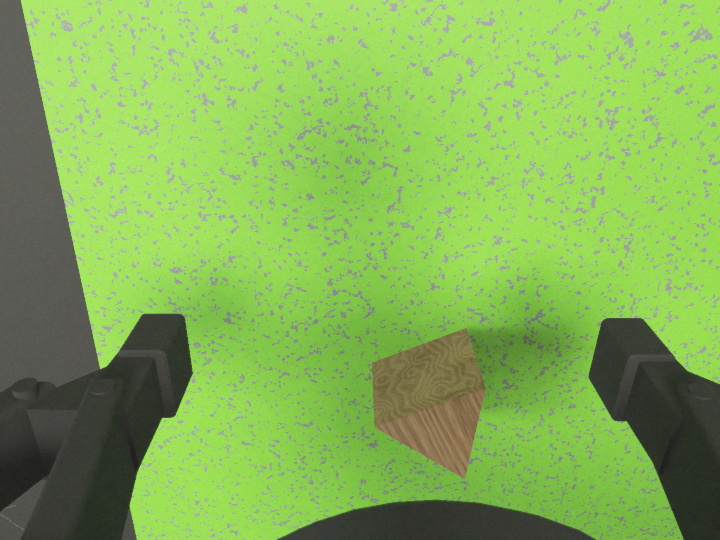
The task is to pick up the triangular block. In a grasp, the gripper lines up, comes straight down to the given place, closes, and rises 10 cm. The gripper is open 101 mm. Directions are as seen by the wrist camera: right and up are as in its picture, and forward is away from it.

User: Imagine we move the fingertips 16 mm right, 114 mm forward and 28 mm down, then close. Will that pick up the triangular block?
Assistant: Yes

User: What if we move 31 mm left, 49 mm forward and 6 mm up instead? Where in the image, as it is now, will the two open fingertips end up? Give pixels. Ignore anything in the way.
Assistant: (140, 309) and (443, 312)
